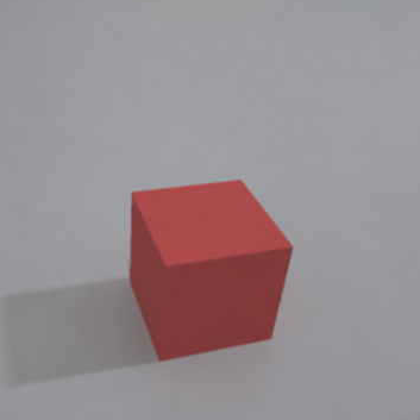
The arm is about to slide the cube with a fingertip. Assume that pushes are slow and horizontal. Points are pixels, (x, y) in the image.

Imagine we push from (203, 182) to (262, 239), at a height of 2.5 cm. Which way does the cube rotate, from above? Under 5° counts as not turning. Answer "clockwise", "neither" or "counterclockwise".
clockwise
